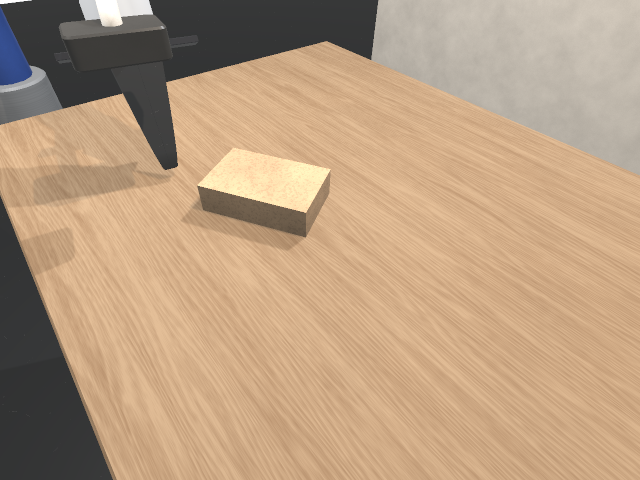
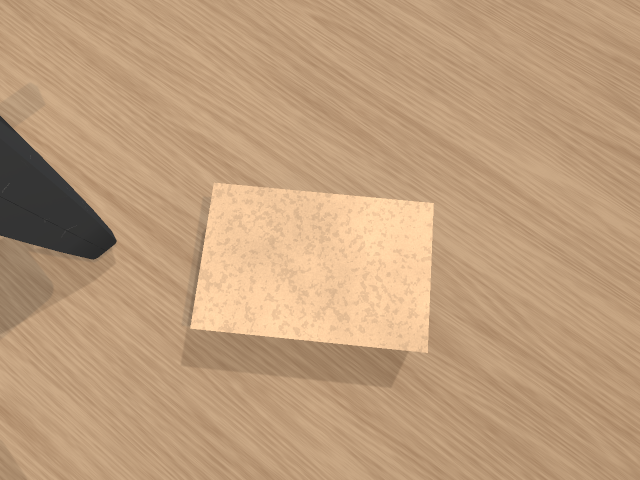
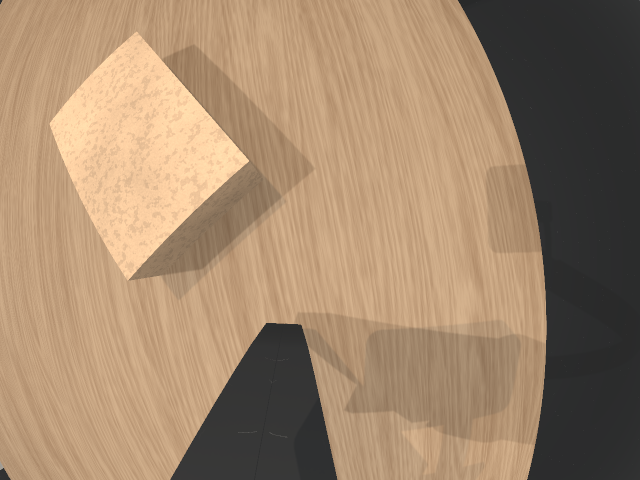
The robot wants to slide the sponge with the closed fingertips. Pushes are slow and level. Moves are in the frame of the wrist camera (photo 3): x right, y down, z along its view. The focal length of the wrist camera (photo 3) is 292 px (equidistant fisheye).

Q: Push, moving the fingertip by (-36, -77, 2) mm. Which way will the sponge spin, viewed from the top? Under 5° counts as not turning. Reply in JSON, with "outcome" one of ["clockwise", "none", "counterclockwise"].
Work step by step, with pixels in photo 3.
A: The push goes from (284, 329) to (206, 154).
In photo 3, it goes mostly up.
The center of mass is at (138, 144). Projected to the push's height, it's at (142, 146).
The push's line passes right of the center of mass.
Pushing up, right of the center of mass, turns it counterclockwise.
Answer: {"outcome": "counterclockwise"}
